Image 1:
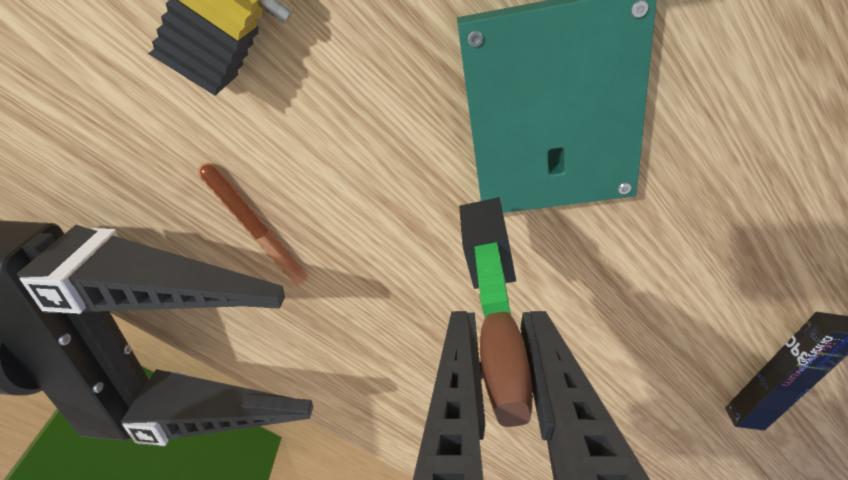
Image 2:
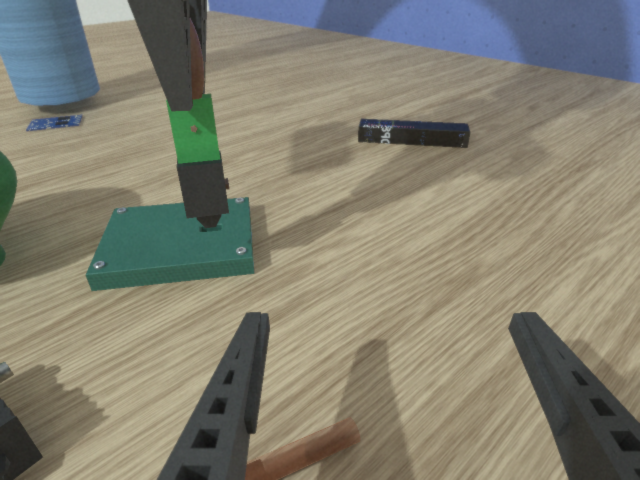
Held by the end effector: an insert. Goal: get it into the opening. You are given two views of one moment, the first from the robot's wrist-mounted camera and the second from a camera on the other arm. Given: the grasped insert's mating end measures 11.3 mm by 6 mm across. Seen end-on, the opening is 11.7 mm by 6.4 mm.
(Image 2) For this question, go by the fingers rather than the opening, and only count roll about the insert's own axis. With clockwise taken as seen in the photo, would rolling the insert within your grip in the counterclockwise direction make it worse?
Yes

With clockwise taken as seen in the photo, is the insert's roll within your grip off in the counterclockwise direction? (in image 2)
Yes

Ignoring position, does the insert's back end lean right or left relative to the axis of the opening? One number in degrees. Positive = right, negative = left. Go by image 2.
0

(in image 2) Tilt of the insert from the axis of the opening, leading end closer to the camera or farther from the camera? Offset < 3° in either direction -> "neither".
neither

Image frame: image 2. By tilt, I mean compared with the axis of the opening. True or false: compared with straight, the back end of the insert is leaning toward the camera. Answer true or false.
false

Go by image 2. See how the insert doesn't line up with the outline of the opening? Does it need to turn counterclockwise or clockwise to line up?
clockwise

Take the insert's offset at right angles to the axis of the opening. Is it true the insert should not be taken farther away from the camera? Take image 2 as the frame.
No

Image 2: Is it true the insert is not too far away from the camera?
Yes

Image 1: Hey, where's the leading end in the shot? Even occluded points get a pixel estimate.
[481, 207]

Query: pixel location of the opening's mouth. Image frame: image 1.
[556, 162]

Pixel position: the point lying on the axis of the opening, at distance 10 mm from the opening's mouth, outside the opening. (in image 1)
[561, 174]

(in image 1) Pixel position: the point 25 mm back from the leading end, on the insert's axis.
[487, 248]

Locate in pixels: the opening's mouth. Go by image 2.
[211, 227]

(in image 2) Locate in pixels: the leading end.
[210, 226]

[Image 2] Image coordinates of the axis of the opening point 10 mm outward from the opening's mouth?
[208, 212]

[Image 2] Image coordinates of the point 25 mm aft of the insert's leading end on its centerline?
[202, 177]

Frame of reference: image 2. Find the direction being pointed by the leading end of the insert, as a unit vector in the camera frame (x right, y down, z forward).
[0.01, 0.84, 0.54]

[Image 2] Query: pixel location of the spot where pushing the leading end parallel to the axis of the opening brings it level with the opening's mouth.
[216, 260]

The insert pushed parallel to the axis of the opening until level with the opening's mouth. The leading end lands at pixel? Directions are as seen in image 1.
[479, 181]

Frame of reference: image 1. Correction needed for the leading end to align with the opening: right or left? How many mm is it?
31.8 mm right

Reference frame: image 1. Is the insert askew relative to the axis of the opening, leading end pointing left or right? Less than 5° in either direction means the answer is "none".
none

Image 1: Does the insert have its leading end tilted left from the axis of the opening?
Yes
